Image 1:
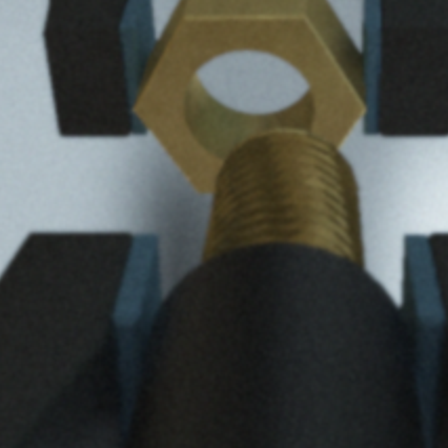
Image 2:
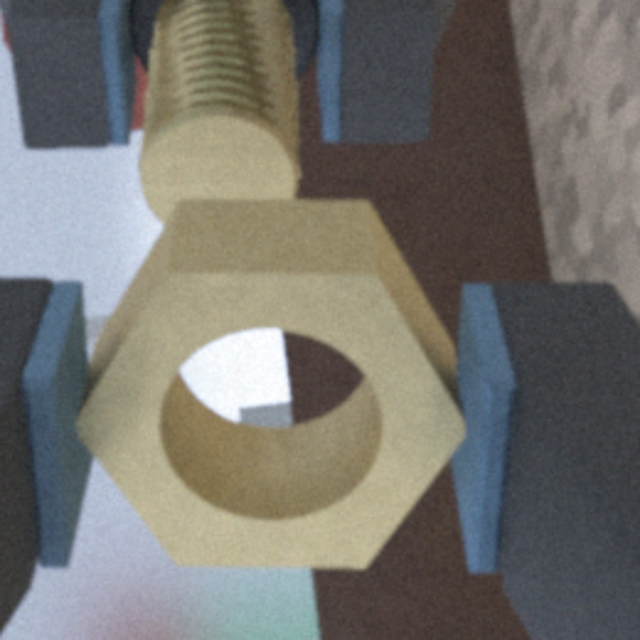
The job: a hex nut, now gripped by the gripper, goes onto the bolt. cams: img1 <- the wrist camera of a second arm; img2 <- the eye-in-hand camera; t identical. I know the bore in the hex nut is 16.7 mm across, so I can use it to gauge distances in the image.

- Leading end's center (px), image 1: [249, 110]
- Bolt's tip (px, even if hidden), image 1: [286, 192]
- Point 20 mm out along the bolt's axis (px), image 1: [288, 125]
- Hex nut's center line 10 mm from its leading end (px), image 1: [254, 72]
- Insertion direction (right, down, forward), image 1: [-0.01, 0.47, -0.88]
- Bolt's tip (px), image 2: [218, 182]
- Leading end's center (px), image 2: [274, 341]
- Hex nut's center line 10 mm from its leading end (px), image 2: [271, 403]
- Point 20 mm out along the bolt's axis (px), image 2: [214, 305]
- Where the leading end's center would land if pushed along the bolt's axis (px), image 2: [271, 181]
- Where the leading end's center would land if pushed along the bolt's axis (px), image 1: [239, 192]
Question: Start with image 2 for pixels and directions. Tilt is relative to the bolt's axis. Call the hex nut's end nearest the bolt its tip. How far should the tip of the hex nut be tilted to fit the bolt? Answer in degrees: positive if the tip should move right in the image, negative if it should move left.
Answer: -1.7°
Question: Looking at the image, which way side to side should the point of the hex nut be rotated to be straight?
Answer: Left
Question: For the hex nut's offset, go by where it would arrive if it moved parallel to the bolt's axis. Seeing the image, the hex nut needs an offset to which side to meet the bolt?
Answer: The left
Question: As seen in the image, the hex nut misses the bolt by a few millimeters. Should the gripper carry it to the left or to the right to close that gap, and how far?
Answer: To the left, 5 mm
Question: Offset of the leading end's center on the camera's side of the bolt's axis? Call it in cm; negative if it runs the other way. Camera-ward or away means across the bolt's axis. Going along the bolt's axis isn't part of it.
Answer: 0.0
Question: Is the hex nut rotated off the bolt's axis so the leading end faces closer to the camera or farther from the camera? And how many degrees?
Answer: Farther, 9.4°
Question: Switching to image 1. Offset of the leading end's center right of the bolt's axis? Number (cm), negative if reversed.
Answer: -0.5
